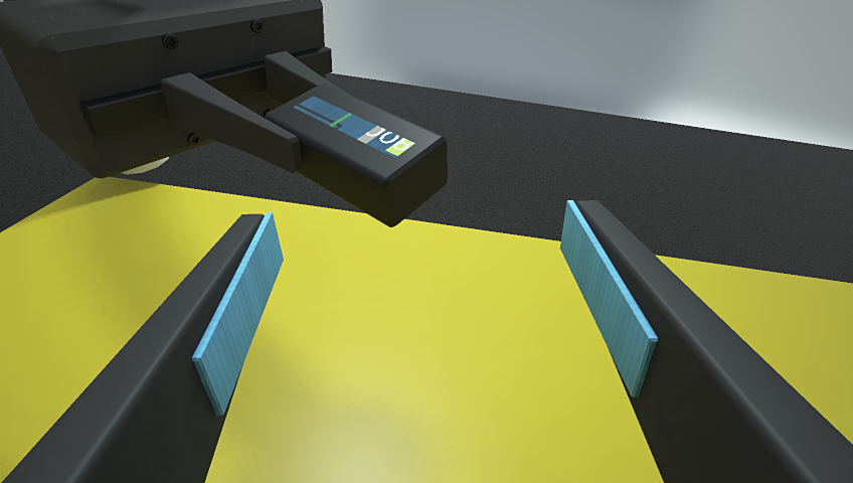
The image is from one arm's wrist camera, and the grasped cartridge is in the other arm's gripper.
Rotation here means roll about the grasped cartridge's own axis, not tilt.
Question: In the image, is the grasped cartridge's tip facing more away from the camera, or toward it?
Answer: Toward
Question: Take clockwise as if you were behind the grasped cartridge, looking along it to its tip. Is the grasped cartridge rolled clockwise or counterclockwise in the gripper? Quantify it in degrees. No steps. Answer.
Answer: Clockwise, 11°
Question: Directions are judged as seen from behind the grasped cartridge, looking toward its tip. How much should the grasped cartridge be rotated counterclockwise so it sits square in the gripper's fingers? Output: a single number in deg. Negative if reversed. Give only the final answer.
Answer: 11
